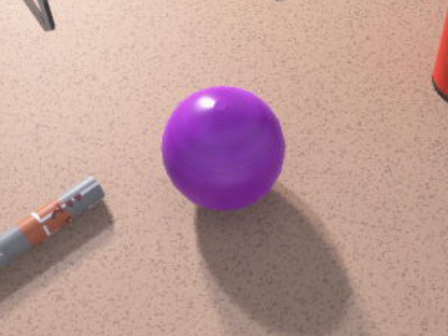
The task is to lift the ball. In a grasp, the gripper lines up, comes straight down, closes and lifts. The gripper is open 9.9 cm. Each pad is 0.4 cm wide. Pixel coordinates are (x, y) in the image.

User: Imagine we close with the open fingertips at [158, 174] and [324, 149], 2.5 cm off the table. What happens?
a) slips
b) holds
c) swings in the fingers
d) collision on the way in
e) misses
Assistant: b
